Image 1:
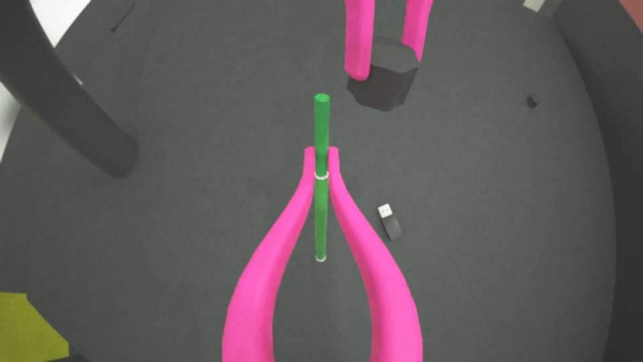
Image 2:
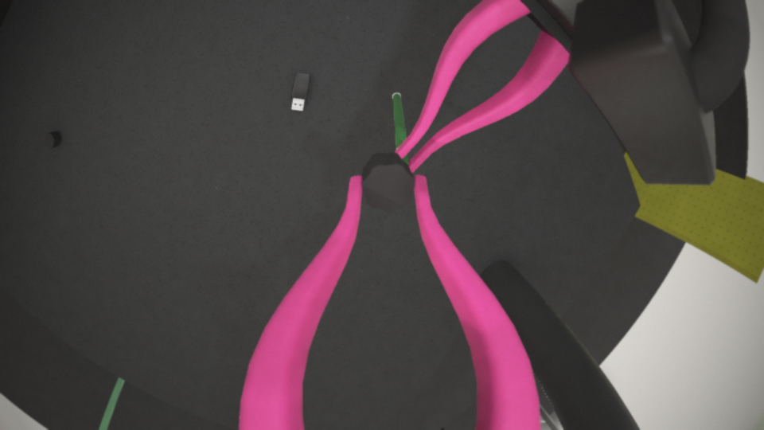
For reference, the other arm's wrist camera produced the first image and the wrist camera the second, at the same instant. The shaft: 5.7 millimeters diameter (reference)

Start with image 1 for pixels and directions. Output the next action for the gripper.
Swing the held dial's back end 6 deg left and 12 deg away from the camera, pivoting on its leading end. Shift the held dial 1.88 cm left and 0.71 cm away from the camera. Then push it straight on.
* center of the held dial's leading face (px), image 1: (376, 90)
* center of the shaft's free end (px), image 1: (322, 96)
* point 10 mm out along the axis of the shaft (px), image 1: (322, 72)
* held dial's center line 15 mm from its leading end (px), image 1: (387, 53)
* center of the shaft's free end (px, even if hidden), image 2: (406, 195)
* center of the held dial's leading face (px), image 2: (386, 173)
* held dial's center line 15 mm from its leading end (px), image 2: (388, 188)
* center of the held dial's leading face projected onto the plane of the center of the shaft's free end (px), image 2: (386, 162)
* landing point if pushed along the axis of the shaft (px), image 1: (373, 111)
